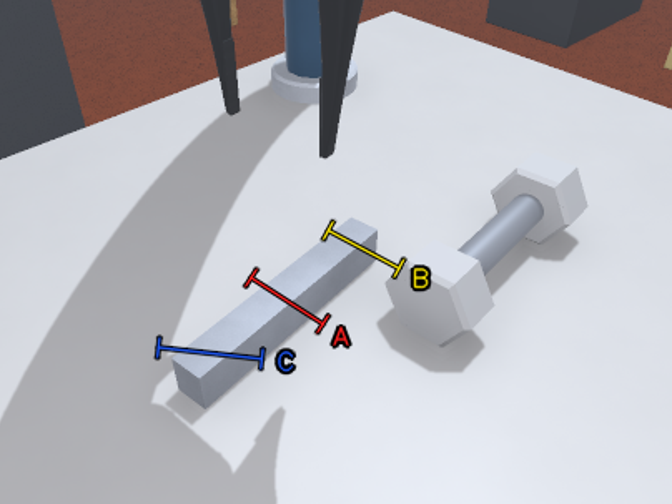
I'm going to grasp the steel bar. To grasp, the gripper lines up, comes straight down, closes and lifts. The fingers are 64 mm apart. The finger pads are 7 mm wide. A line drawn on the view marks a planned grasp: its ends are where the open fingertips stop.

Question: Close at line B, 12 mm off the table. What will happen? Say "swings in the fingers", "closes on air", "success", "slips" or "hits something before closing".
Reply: swings in the fingers
